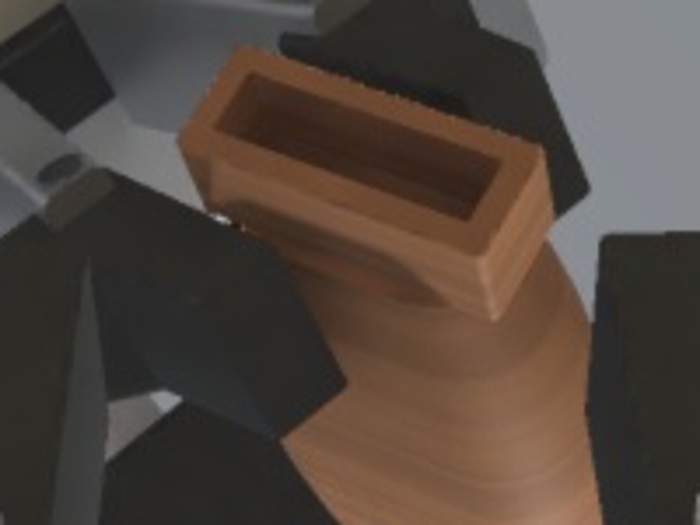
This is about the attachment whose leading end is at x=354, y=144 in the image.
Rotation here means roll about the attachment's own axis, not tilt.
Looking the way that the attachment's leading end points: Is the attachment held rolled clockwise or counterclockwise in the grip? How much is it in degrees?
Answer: clockwise, 19°
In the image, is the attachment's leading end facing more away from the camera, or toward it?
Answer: toward
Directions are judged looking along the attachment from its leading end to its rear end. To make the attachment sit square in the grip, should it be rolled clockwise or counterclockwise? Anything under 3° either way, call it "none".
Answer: clockwise
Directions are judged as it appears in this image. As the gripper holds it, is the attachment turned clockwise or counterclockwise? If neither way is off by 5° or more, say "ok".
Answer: counterclockwise
